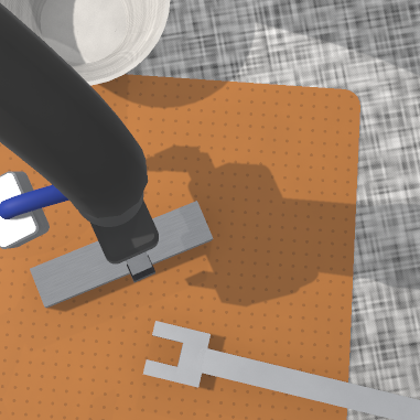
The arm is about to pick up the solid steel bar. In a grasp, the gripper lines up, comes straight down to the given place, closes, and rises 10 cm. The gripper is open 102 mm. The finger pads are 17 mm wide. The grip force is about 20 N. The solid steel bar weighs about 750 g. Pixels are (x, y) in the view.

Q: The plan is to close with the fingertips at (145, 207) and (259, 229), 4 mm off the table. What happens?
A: It slips out as the fingers close.
